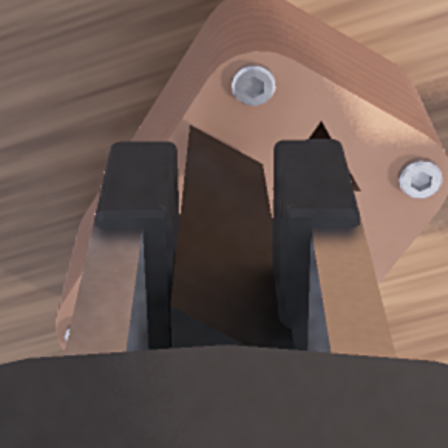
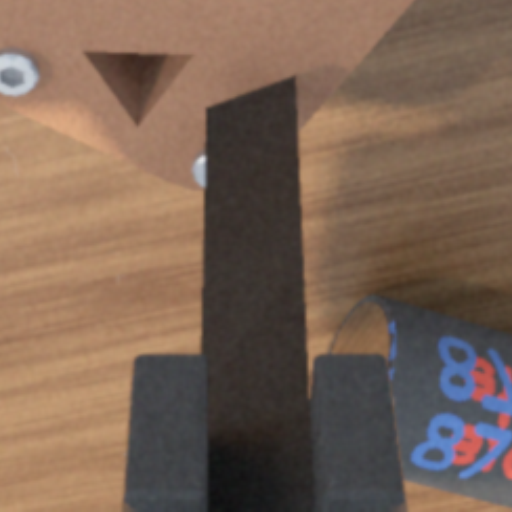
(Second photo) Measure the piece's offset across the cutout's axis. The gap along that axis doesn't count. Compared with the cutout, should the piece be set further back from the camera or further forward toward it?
Further forward
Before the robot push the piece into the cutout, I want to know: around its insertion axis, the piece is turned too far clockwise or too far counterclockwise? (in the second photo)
Too far counterclockwise
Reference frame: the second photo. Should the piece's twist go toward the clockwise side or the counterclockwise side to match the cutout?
clockwise
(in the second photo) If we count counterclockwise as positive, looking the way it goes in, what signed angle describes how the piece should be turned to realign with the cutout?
-32°
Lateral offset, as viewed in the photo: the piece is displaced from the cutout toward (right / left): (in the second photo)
Right
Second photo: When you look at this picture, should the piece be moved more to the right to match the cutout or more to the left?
left
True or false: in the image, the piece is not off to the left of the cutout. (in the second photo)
True
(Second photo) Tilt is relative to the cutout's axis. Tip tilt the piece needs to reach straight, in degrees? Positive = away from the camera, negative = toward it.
+11°
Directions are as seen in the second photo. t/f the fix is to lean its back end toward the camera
true
